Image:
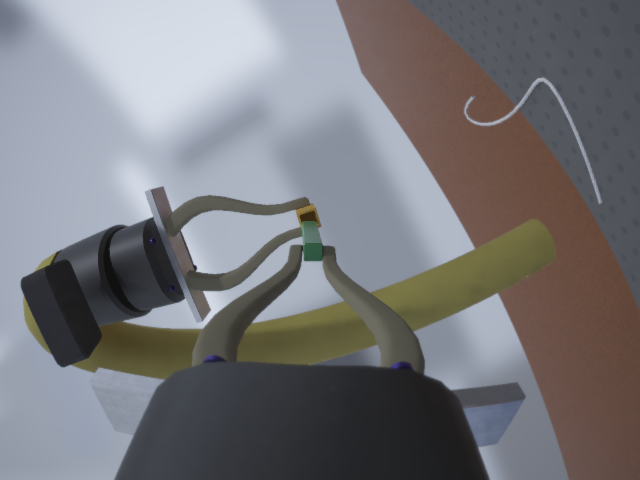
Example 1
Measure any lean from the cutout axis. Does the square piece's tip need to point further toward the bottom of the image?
Yes
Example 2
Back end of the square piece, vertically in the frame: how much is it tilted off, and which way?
2°, down
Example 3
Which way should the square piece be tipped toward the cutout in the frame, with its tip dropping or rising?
dropping
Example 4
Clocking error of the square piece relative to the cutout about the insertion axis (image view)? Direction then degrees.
CW 17 deg
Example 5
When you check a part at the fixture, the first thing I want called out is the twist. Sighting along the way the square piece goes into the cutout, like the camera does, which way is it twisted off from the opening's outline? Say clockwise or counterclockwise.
clockwise
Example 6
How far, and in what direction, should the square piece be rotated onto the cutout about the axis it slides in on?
17 degrees counterclockwise
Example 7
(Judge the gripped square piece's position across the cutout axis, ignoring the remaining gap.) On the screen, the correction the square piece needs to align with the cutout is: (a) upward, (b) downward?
(a) upward
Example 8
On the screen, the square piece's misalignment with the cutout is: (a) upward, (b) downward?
(b) downward
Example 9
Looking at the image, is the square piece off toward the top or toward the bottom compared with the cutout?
It's off toward the bottom of the image.
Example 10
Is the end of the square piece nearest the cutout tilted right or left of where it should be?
right
